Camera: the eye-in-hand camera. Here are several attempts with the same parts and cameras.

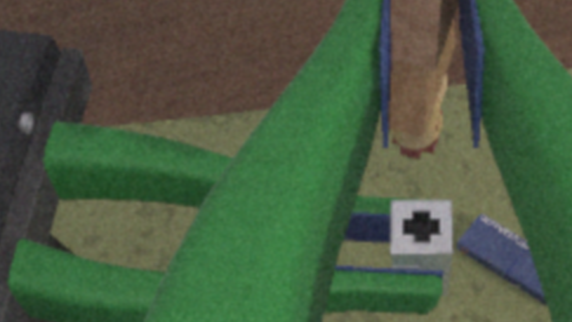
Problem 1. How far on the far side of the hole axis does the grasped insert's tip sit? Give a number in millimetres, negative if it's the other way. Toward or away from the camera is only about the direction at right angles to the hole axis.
2.2
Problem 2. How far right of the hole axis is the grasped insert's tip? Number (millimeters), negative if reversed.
-1.3
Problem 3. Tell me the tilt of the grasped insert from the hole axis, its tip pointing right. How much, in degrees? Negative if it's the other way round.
-2
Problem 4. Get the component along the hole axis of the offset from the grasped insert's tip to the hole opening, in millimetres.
29.1 mm

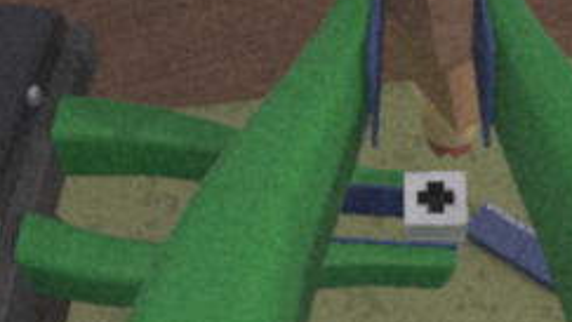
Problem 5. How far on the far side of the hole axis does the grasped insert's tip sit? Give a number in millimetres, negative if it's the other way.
-2.0
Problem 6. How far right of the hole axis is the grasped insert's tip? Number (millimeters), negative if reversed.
2.3
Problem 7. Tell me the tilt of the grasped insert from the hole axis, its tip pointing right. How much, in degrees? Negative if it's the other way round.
7
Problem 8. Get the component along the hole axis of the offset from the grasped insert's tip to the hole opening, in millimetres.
24.3 mm

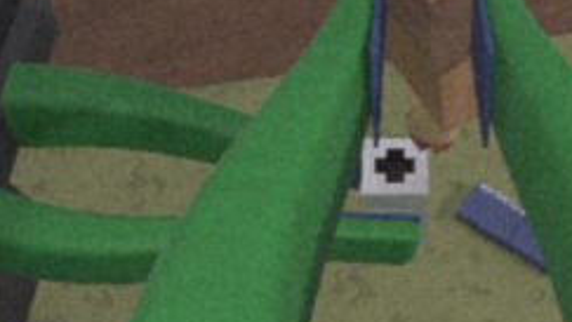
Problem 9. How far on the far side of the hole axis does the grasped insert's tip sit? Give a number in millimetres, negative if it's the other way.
-0.5
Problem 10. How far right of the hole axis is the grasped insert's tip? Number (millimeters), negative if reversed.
7.3
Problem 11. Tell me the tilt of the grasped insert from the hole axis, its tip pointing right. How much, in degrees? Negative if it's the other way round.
2
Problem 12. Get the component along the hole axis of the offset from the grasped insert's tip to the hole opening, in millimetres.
10.4 mm

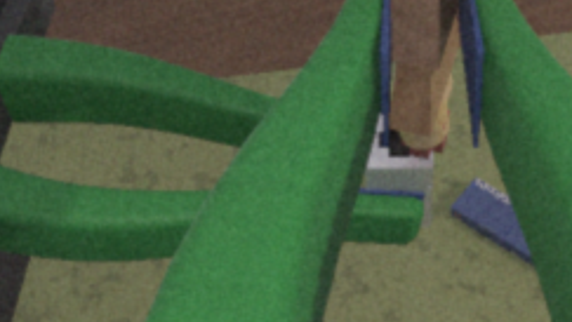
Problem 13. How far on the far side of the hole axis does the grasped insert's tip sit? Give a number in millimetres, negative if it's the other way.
-3.5
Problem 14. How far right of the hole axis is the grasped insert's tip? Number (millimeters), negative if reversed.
4.6
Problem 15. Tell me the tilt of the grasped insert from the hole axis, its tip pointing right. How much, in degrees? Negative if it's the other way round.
0
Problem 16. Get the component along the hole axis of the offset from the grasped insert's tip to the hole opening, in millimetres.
4.6 mm

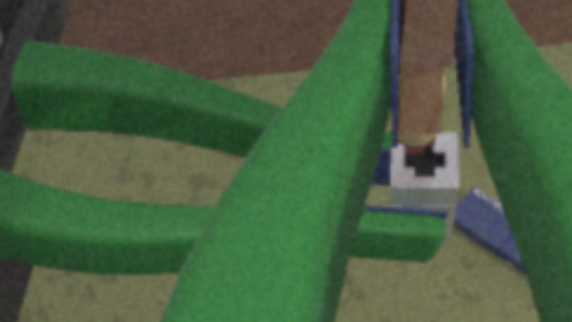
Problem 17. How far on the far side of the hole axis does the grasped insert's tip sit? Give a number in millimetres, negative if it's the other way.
0.2
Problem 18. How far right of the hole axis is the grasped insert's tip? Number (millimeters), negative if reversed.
-2.4
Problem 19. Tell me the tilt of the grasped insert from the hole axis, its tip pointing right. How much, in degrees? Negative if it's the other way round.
-1
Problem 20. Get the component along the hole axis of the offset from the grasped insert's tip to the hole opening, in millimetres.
7.0 mm

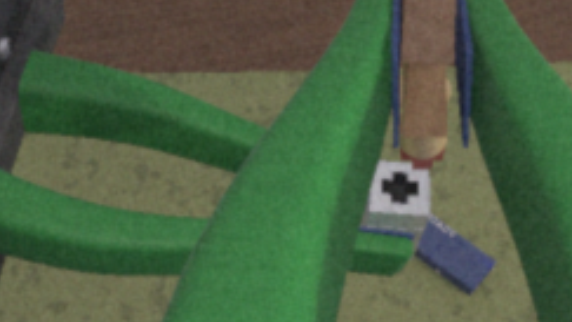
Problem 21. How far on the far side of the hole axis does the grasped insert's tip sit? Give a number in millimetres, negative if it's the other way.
-8.6
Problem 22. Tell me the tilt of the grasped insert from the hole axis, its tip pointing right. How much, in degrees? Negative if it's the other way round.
10
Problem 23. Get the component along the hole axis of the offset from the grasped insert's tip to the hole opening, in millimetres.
27.8 mm

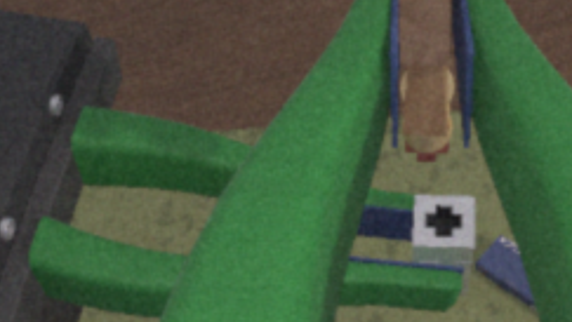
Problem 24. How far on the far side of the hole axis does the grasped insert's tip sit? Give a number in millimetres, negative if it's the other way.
-1.8
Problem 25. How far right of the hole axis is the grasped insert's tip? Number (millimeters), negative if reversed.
-3.8
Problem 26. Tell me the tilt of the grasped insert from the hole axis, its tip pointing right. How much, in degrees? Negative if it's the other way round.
1
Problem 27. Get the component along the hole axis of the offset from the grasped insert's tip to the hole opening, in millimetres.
29.3 mm

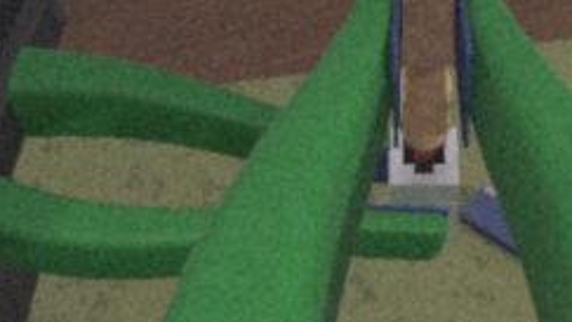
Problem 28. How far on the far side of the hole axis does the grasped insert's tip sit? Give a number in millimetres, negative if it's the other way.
0.0
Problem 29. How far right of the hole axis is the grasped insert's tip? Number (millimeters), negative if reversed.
0.0
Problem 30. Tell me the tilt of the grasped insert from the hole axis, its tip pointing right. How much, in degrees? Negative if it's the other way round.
0
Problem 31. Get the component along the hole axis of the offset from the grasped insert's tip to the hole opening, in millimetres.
4.8 mm
